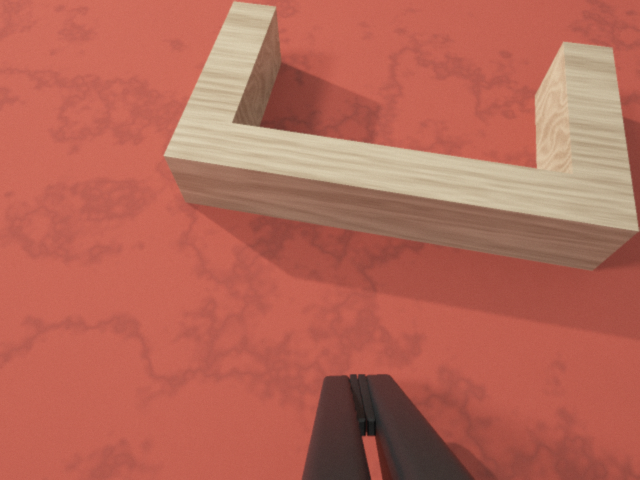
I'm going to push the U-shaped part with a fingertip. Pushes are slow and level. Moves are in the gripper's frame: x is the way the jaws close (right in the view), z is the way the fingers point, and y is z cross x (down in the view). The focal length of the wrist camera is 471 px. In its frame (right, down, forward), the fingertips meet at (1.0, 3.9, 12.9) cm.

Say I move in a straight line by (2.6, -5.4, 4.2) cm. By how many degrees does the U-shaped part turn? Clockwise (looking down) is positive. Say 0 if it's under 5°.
-12
